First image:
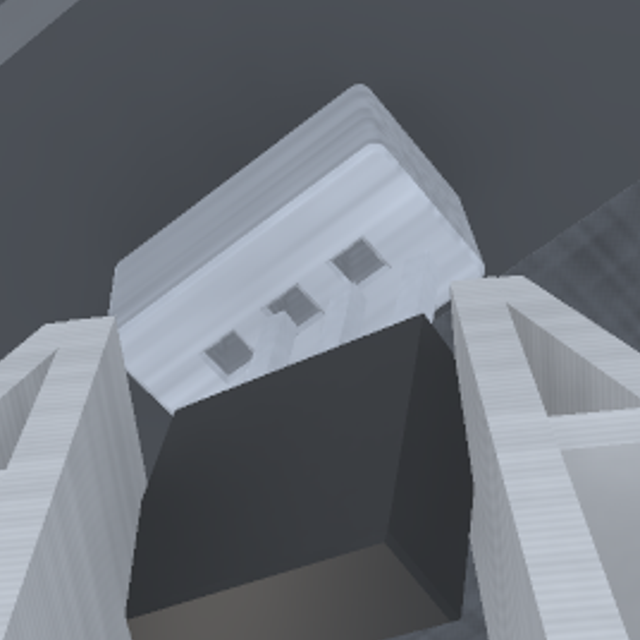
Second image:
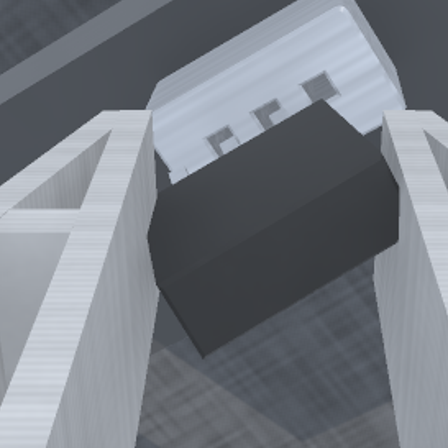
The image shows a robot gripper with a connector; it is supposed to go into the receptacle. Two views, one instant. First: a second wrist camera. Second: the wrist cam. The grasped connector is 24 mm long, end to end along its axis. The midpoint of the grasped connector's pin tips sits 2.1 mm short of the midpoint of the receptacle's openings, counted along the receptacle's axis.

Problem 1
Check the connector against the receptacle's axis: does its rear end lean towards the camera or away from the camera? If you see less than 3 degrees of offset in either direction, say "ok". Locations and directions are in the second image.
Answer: towards

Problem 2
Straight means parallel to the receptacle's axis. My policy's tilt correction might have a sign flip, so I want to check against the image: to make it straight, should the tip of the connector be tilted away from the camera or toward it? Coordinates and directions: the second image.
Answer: The tip should be tilted toward the camera.

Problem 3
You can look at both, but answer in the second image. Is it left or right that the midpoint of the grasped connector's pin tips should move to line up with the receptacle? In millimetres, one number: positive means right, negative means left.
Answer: +3.2

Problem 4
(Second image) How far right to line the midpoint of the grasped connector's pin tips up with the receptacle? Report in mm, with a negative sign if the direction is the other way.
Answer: +3.2

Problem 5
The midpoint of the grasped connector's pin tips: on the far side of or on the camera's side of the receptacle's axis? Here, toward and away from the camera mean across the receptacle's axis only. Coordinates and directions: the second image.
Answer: far side

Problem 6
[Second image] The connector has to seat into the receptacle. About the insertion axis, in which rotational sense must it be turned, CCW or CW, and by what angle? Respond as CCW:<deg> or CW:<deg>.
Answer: CCW:5

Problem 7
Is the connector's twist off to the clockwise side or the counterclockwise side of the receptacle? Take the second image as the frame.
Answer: clockwise

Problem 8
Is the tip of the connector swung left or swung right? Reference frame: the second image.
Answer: It's swung left.

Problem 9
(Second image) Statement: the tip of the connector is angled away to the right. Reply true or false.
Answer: false
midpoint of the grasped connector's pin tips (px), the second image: (230, 147)
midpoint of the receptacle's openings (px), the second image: (270, 117)
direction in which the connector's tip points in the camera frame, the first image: [0.18, -0.58, 0.80]
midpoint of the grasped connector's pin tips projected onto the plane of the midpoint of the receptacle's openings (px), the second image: (232, 137)
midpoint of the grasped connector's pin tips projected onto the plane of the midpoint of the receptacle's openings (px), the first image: (346, 277)
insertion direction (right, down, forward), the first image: [-0.05, -0.45, 0.89]
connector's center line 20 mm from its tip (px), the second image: (280, 235)
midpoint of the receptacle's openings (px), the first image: (293, 311)

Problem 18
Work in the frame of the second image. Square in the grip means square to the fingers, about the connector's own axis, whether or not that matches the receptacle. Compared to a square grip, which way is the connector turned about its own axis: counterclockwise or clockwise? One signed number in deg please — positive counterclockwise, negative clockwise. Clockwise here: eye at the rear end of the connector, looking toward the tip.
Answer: +28
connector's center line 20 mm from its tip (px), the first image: (285, 559)
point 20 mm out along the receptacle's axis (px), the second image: (258, 231)
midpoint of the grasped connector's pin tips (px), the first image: (349, 294)
